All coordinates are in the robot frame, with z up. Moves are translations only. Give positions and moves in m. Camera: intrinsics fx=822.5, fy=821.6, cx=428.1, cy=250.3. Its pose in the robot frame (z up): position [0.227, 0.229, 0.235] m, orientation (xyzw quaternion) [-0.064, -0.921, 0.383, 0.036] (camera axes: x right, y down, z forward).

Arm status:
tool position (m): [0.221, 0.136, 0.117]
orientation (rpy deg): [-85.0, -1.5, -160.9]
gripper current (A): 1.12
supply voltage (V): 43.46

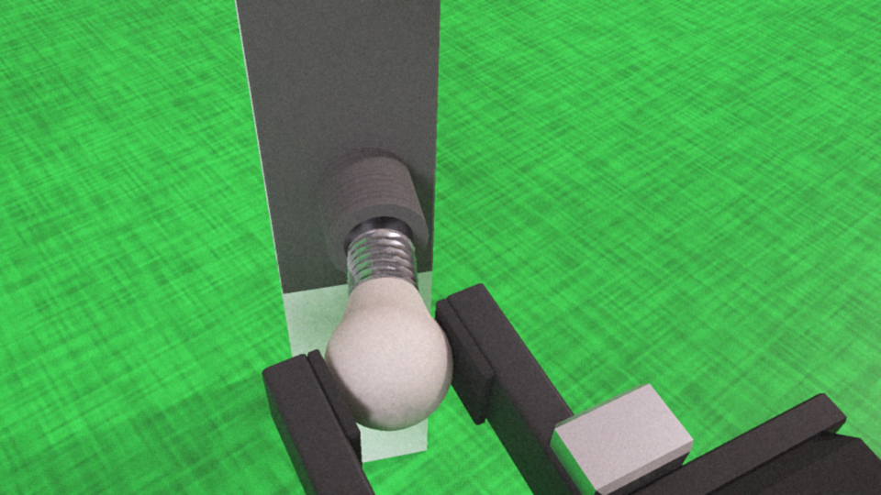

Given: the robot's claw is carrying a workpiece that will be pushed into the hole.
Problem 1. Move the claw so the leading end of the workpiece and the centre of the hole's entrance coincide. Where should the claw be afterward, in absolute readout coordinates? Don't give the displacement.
[0.221, 0.134, 0.117]
